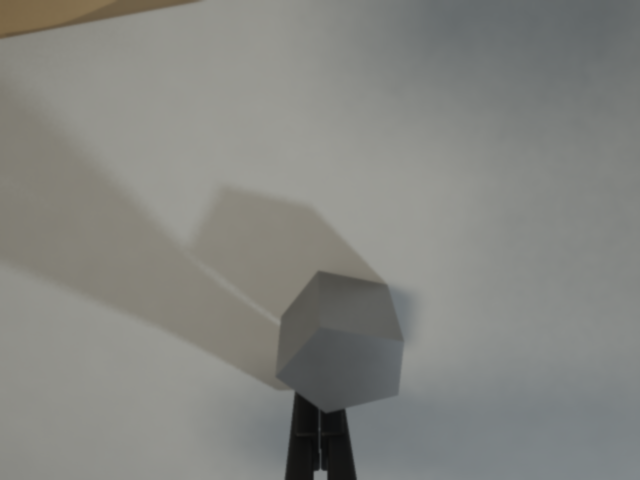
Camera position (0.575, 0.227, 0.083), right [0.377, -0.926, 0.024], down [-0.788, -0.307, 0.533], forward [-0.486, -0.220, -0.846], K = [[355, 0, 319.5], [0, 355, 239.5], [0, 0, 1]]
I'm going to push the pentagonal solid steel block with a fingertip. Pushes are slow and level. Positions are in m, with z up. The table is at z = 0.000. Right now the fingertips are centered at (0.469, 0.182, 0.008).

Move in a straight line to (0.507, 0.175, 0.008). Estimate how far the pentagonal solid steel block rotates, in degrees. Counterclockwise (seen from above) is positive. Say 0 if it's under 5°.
44
